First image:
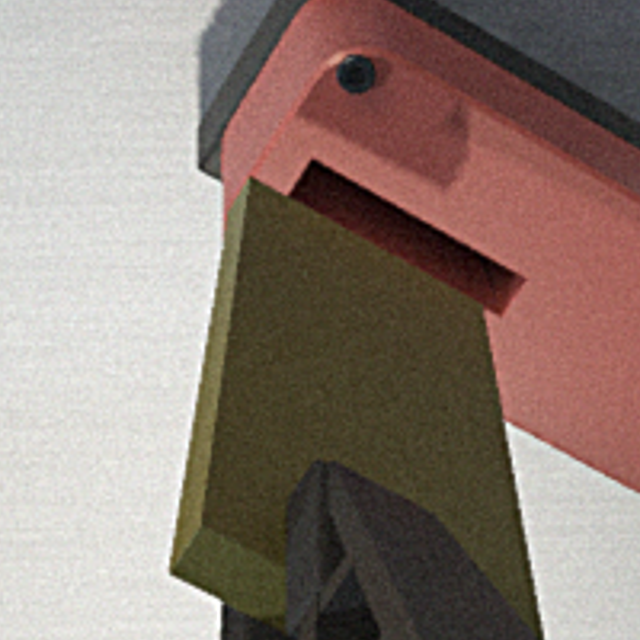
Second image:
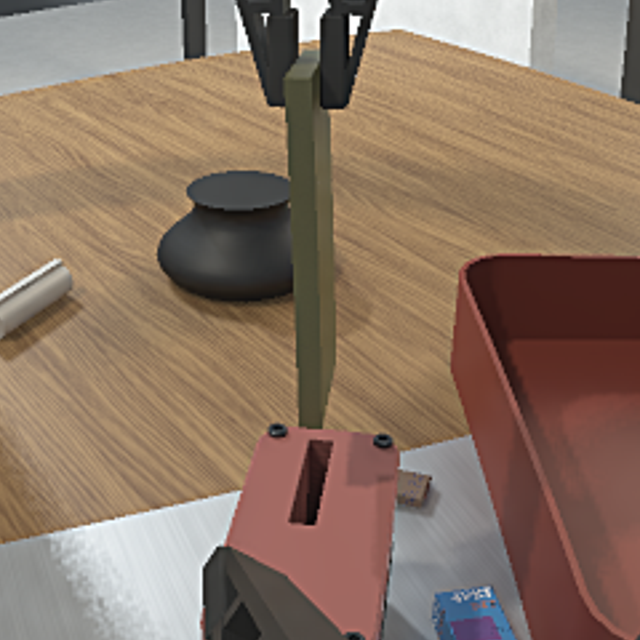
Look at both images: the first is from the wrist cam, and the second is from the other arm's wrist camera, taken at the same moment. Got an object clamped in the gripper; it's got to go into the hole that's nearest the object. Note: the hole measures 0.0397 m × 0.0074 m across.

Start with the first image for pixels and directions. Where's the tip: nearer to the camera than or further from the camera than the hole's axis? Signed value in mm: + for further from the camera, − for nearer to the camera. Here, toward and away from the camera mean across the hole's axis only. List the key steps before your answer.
The first image: tip at [356, 257], hole at [408, 239]
The second image: tip at [318, 393], hole at [312, 479]
Let g be the gap along the axis, d the offset away from the first image's camera, and s the offset to the right in the first image
s ≈ -8.2 mm
In the first image it looks 0.5 mm out along the axis: 0.37 g + 0.93 d + 0.04 s = 0.5
In the second image it looks 24.1 mm out along the axis: 0.8 g - 0.38 d - 0.47 s = 24.1
Solving: g = 21.6 mm, d = -7.7 mm
Answer: -7.7
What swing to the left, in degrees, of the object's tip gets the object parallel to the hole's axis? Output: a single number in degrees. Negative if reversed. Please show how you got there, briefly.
Tip at [356, 257]
50 mm back along its center line: [360, 424]
If it were straight, that would be at [389, 417]
The difference has a component of 30.3 px to the left
At about 8.65 px/mm, that's 30.3 / 8.65 = 3.5 mm
Its tail end leans asin(3.5 / 50) = 4° that way, so its tip points to the right
Answer: 4
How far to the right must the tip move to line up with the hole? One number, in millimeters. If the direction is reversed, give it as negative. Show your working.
Tip at [356, 257], hole at [408, 239]
Gap along the axis ≈ 21.7 mm
Pushed straight in, it lands at [345, 205]
Its miss has a component of 53.1 px to the left
Scale that way ≈ 6.47 px/mm
Offset = 53.1 / 6.47 = 8.2 mm
Answer: 8.2
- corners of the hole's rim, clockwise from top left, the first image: [312, 158], [527, 279], [501, 317], [287, 197]
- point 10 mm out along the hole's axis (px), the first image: [415, 263]
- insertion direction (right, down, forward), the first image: [-0.04, -0.32, 0.95]
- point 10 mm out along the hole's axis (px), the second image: [313, 451]
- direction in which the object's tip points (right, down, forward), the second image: [0.08, 0.87, 0.49]
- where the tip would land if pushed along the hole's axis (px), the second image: [316, 456]
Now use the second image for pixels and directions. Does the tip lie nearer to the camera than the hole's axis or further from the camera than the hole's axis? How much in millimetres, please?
11.3 mm further
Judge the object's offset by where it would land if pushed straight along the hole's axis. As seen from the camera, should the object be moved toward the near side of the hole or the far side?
near
